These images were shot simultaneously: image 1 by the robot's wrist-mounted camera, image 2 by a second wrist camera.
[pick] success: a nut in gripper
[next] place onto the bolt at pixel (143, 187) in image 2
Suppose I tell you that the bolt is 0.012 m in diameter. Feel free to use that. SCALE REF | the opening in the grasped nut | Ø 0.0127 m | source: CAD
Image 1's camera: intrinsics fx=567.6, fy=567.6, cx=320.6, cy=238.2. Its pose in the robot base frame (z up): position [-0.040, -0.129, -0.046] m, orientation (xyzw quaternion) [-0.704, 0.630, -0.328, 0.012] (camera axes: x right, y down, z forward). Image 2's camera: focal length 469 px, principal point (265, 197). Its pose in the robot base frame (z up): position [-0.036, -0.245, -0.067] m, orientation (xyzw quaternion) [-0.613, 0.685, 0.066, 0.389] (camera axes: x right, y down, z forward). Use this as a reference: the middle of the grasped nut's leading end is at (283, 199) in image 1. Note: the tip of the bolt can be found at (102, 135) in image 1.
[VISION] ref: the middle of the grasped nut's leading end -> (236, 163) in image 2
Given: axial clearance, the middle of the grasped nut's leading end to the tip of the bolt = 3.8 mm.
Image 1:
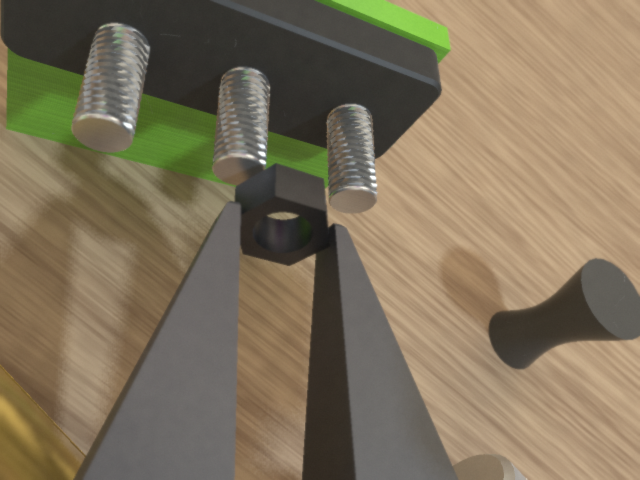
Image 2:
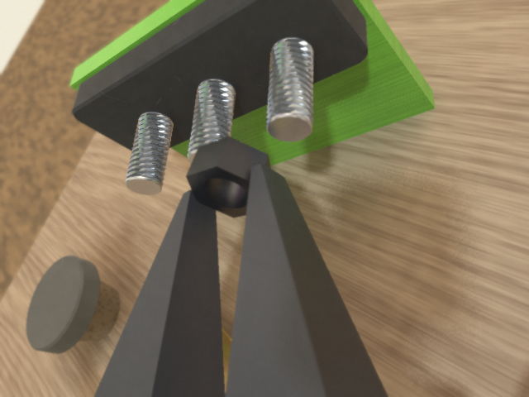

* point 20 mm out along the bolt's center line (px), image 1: (83, 223)
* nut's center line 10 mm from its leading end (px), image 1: (282, 232)
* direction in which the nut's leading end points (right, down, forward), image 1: [-0.04, -0.75, 0.66]
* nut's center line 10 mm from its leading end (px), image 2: (226, 193)
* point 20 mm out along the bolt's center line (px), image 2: (132, 246)
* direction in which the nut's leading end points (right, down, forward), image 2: [0.24, -0.80, 0.55]
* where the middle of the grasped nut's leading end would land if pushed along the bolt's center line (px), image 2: (237, 151)
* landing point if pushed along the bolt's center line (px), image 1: (283, 185)

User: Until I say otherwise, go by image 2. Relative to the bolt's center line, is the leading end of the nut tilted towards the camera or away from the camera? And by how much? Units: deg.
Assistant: 5° away

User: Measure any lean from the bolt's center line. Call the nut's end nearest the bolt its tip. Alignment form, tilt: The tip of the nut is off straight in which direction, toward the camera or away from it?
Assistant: The tip is off straight by 5° away from the camera.

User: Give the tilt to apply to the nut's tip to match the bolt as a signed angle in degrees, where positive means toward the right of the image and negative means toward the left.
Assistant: -12°

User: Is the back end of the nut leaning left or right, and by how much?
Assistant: Left, 12°

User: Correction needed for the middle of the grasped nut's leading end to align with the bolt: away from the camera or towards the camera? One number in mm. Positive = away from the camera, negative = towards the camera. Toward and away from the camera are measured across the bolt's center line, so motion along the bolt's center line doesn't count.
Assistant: 29.9

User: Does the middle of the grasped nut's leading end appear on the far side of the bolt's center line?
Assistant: no

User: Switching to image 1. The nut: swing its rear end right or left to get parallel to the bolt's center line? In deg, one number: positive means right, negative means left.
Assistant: 1
